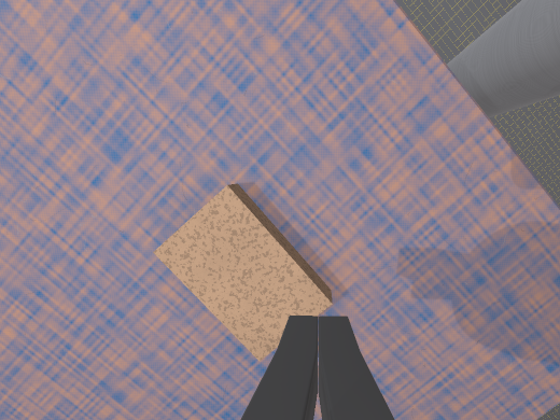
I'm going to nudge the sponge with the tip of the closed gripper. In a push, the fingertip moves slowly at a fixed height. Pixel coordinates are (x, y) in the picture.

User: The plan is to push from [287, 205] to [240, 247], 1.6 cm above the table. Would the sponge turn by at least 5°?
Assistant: Yes
